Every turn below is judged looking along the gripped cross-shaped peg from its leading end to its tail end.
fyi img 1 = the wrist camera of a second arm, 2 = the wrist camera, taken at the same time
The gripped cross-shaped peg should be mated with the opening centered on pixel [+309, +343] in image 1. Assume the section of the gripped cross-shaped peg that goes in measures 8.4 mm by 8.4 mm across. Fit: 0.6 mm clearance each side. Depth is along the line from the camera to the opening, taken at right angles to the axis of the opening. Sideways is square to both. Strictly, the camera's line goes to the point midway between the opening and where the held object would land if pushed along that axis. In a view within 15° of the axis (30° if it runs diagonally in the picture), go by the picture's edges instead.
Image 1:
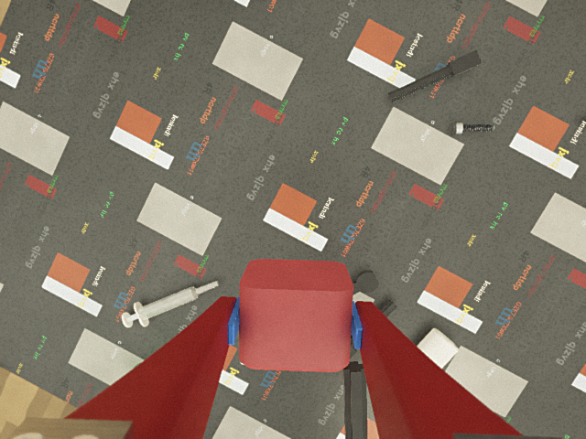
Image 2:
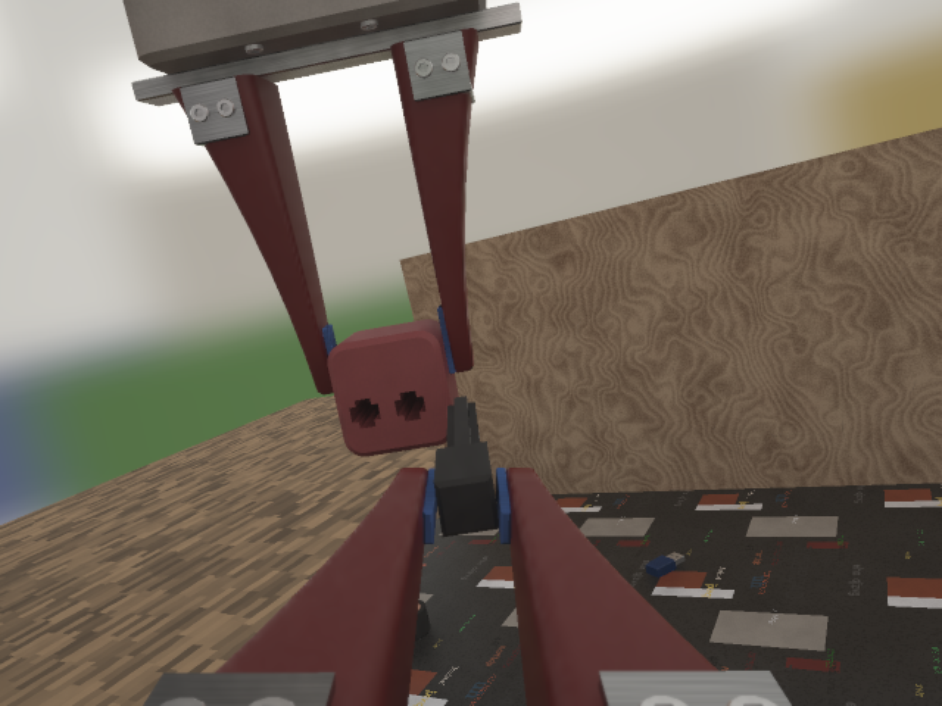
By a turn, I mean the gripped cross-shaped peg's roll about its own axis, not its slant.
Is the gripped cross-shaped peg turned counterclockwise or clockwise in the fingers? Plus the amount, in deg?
Clockwise, 8 degrees
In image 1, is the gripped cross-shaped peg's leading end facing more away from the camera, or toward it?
Toward
